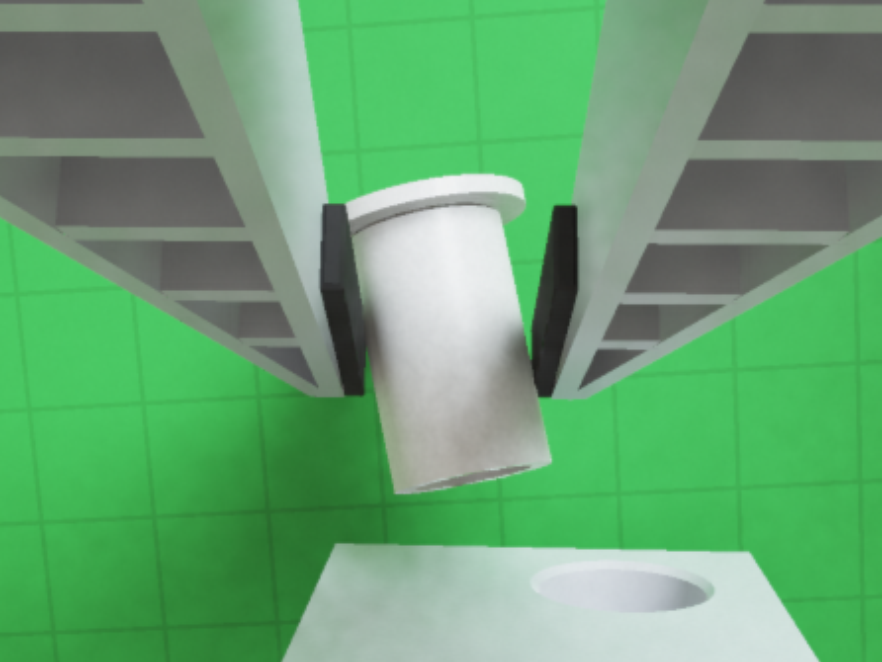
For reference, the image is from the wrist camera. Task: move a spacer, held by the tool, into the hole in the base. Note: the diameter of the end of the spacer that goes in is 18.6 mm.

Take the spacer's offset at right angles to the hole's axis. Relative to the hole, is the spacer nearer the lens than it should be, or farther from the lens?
Nearer

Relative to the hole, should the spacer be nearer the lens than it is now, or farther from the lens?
Farther

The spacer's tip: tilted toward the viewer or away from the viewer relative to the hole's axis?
Toward

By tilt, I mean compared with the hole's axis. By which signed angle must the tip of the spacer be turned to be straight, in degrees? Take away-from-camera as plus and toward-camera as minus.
+16°

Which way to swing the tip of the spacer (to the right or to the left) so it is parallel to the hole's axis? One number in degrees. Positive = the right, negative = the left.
-13
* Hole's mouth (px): (622, 585)
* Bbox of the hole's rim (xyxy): [538, 562, 707, 610]
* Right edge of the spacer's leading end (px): (551, 462)
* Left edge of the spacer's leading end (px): (395, 493)
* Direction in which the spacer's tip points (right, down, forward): [0.19, 0.97, -0.13]
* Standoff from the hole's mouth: 14 mm
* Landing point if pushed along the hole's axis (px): (472, 590)
